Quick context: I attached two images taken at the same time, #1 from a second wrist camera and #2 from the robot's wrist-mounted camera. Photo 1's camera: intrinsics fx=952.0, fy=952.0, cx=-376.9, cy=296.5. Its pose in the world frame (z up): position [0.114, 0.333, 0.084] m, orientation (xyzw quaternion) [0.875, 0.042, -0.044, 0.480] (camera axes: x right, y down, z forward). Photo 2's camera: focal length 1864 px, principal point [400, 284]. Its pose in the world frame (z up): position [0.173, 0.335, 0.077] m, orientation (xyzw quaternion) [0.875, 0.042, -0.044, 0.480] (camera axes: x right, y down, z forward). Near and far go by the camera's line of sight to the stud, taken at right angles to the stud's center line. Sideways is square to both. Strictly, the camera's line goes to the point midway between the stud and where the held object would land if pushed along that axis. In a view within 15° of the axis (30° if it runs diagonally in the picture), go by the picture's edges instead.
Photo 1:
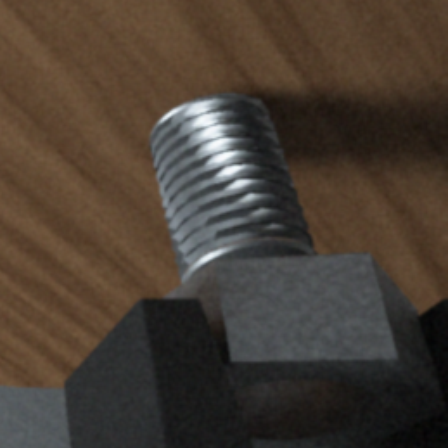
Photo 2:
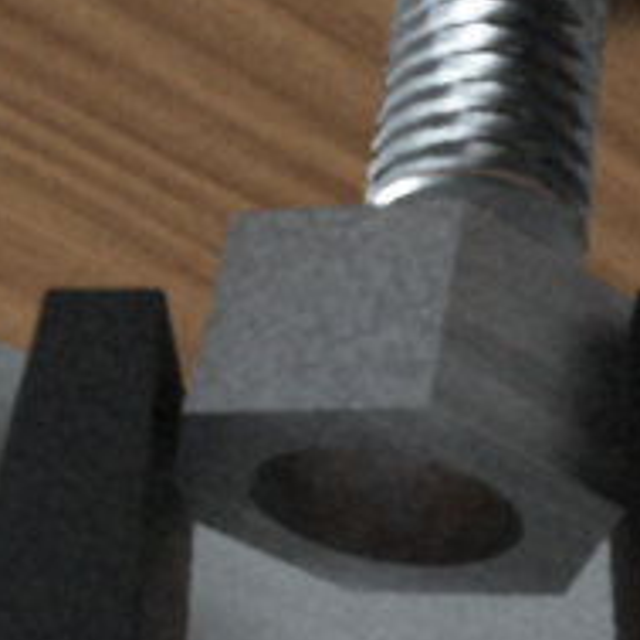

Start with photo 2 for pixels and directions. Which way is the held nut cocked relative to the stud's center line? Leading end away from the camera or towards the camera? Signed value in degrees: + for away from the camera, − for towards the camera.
-3
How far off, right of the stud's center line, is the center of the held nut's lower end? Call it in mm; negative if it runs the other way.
-2.1
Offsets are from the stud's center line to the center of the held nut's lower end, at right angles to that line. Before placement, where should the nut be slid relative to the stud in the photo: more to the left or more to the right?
It should be slid more to the right.
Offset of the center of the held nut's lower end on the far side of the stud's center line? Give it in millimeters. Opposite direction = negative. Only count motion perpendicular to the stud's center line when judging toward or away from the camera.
-3.9
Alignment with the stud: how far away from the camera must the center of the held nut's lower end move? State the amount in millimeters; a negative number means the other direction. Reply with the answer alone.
3.9
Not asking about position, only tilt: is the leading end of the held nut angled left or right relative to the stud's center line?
Right
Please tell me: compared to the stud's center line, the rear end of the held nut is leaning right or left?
Left
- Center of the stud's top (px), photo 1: [249, 276]
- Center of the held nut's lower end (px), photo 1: [268, 311]
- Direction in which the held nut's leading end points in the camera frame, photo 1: [0.16, -0.85, 0.49]
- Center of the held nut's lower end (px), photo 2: [420, 313]
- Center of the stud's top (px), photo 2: [472, 245]
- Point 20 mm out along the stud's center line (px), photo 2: [430, 609]
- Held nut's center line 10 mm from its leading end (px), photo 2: [385, 506]
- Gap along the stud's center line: 6.8 mm
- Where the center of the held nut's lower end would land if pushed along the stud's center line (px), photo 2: [436, 196]
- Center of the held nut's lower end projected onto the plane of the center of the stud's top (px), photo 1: [251, 251]
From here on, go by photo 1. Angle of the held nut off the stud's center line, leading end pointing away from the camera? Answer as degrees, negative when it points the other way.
-1
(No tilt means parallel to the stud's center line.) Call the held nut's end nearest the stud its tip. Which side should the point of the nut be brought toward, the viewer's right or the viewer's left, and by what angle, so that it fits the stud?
The viewer's left, 4°
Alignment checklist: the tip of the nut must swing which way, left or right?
left
